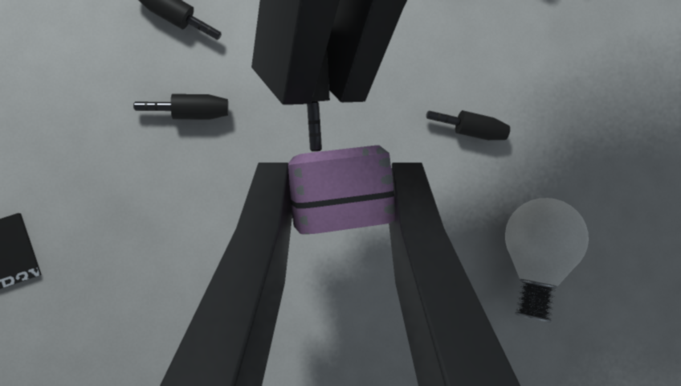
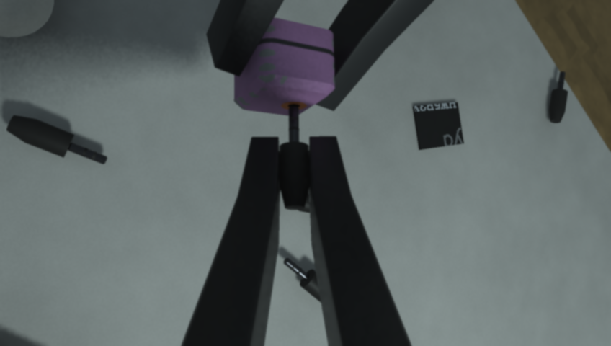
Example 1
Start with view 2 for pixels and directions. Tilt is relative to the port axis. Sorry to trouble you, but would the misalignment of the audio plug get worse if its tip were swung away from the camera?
Yes
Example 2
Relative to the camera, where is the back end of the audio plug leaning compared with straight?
Toward the camera
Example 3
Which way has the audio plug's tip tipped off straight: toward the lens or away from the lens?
Away from the lens, by 6°.
